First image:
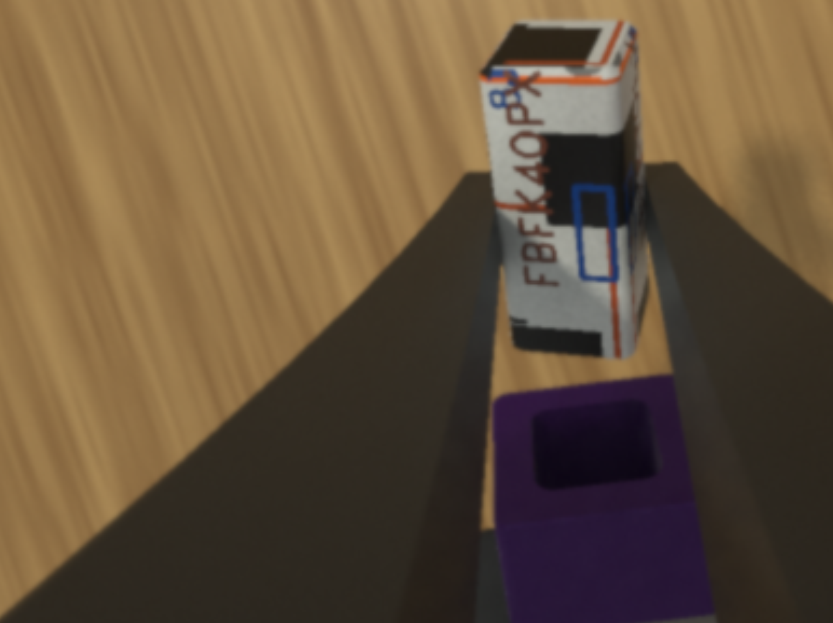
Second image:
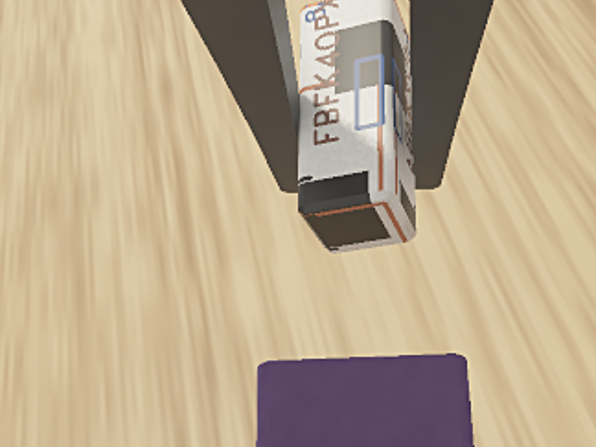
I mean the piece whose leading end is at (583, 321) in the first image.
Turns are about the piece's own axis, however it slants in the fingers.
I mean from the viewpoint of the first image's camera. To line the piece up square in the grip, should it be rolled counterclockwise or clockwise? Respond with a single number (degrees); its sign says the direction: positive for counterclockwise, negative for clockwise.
13
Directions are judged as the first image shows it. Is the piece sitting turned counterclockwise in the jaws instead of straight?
no
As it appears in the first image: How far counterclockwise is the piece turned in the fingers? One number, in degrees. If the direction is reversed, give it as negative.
-13
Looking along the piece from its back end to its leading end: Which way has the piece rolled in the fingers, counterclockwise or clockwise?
clockwise
